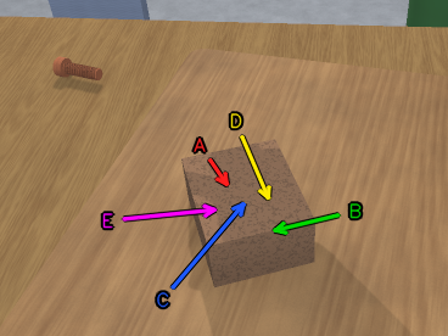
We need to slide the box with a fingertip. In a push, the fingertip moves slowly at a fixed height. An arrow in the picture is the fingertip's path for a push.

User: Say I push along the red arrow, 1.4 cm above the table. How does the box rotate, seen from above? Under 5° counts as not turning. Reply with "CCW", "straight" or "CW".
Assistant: straight
